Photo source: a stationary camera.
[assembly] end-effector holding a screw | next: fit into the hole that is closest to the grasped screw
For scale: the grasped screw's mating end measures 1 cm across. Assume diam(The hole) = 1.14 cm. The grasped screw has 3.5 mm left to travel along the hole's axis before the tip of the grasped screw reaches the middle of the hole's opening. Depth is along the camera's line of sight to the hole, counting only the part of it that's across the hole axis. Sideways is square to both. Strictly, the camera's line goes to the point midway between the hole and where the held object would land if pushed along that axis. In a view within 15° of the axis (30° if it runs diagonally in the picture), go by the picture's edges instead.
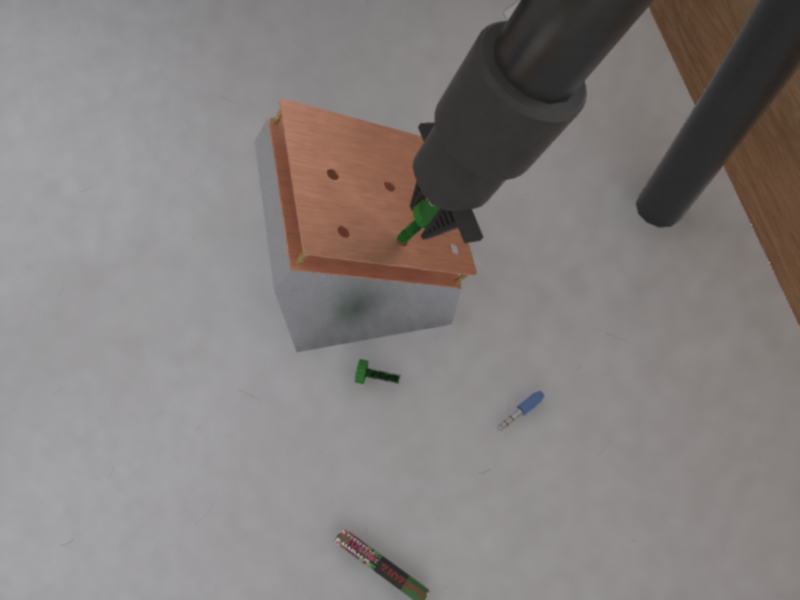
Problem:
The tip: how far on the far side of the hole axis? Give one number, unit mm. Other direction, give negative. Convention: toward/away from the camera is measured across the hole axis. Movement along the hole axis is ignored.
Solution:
-2.7
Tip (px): [401, 238]
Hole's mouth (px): [402, 240]
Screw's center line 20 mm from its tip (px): [415, 226]
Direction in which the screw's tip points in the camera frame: [-0.54, 0.42, 0.73]
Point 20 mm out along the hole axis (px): [415, 227]
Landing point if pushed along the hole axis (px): [399, 240]
